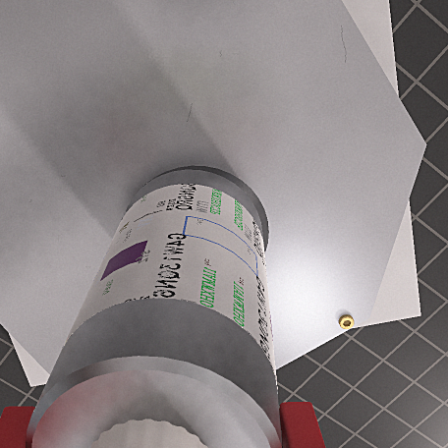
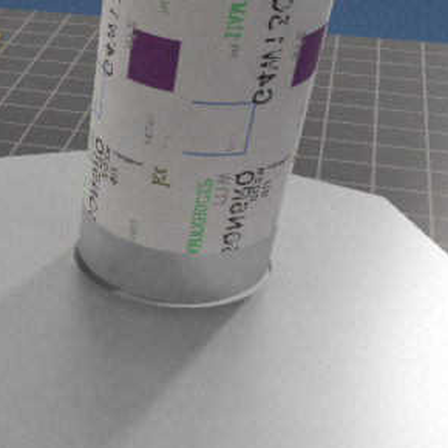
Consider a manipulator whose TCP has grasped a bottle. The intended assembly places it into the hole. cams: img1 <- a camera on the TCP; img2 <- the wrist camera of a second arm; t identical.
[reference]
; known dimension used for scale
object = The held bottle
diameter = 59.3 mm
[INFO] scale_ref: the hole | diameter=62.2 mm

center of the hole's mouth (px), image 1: (195, 235)
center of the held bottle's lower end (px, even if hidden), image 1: (192, 234)
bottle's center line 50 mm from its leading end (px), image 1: (181, 294)
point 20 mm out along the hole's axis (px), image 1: (195, 256)
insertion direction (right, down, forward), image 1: [0.03, -0.38, 0.92]
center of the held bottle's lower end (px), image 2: (171, 253)
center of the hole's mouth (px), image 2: (171, 255)
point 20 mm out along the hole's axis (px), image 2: (178, 199)
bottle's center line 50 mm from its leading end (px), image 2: (196, 108)
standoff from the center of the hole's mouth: 1.7 mm
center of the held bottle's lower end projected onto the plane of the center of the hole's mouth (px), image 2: (170, 258)
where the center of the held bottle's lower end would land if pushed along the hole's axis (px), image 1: (192, 232)
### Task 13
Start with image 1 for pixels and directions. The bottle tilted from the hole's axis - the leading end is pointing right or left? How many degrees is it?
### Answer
right, 3°
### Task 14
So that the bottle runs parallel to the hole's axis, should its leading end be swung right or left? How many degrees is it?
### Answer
left, 3°
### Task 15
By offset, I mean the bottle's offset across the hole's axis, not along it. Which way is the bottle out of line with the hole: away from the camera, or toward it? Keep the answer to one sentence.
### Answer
It is out of line toward the camera.
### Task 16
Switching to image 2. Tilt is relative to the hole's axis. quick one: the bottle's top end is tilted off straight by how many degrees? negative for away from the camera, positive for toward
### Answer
+3°
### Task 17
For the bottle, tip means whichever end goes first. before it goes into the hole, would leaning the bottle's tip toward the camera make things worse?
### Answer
no
